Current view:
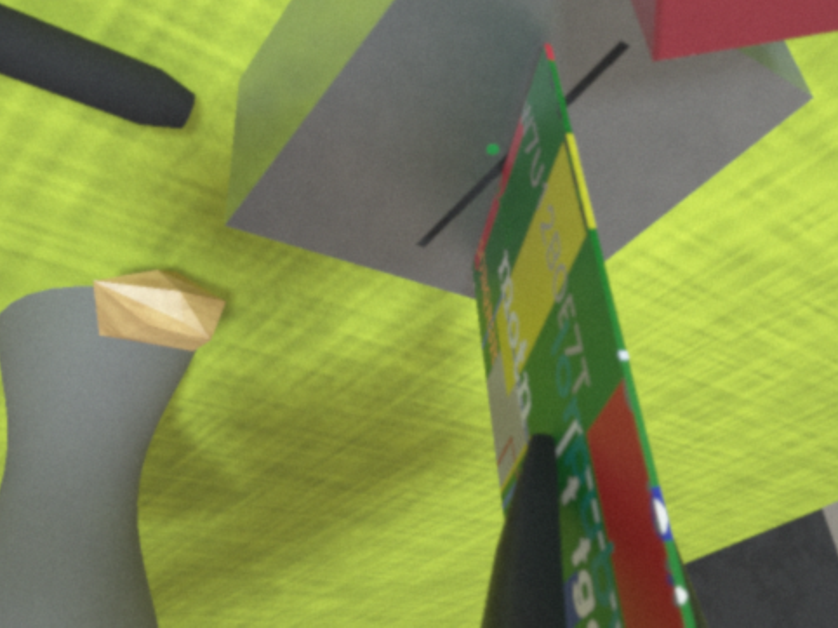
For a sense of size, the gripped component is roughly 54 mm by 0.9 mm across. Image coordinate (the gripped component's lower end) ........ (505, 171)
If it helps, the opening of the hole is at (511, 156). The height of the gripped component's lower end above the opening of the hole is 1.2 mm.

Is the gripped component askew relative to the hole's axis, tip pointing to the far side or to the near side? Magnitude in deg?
0.0°

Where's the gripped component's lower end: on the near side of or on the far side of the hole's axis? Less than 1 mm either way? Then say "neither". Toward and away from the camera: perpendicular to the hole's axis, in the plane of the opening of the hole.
far side

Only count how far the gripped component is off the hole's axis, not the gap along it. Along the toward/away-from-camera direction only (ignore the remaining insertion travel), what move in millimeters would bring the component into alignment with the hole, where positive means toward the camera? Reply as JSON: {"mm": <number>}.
{"mm": 2}

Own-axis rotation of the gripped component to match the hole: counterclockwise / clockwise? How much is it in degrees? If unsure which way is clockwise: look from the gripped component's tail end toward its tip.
24.4° clockwise

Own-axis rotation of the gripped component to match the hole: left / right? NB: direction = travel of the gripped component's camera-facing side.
right

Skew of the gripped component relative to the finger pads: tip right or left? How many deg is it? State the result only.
15.1° left
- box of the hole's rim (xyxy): [416, 42, 628, 246]
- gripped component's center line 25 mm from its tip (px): (527, 298)
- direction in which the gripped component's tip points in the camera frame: [-0.14, -0.77, 0.62]
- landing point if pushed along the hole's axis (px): (504, 165)
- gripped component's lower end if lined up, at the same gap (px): (512, 161)
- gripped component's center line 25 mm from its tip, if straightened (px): (527, 298)
